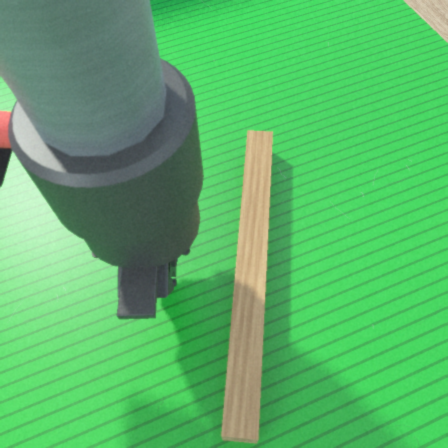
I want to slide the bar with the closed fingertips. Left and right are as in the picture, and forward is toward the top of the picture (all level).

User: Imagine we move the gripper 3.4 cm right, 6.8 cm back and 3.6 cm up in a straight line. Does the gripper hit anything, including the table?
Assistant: No.
